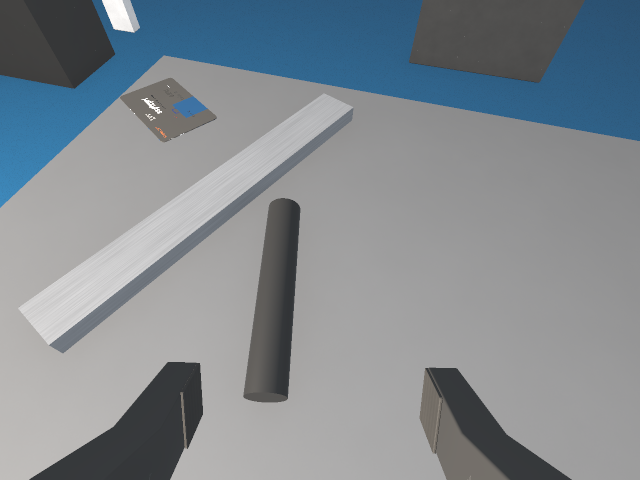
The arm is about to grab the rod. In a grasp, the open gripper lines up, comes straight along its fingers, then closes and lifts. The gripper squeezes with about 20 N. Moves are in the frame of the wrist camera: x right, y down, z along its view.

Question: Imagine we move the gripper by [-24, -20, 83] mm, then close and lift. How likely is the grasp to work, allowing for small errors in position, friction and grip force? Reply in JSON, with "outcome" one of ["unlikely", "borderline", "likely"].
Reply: {"outcome": "borderline"}
